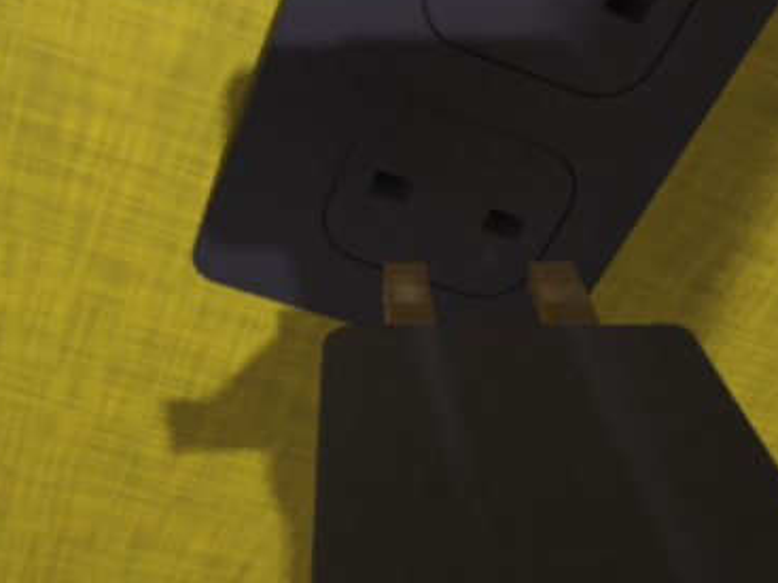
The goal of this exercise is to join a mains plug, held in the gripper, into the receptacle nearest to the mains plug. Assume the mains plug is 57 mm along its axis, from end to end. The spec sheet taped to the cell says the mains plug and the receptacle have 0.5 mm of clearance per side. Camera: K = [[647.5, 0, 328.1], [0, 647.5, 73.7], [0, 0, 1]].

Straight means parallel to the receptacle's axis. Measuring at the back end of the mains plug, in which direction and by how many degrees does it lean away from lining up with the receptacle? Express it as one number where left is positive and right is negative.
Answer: +3°
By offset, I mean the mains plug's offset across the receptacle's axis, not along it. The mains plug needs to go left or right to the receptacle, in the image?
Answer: Left
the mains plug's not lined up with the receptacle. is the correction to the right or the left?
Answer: to the left
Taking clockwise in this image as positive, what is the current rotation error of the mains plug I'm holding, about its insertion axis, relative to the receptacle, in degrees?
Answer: -23°
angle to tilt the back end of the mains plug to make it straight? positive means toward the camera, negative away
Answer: +2°
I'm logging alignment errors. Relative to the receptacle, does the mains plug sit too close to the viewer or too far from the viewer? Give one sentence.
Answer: It sits too far from the viewer.
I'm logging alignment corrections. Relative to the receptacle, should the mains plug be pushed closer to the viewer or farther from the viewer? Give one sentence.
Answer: It should be pushed closer to the viewer.
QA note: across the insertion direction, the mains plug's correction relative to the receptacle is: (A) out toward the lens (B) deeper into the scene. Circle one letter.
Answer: A
